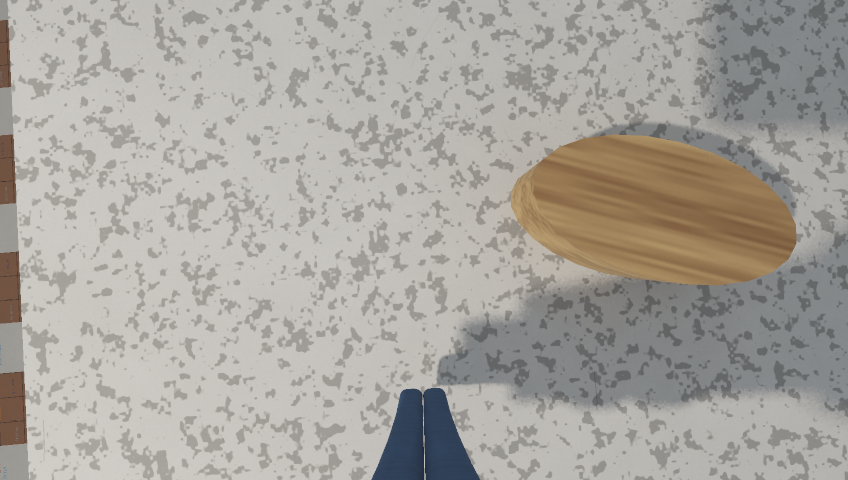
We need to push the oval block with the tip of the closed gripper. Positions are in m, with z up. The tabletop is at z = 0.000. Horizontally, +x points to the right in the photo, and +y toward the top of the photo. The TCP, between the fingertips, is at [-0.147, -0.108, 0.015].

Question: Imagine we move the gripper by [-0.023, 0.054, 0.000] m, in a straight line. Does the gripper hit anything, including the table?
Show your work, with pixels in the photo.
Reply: Path of the gripper's tip: [423, 401] to [345, 215]
Height above the table: 0.015 m to 0.015 m
Nothing is in the way.
Answer: No.
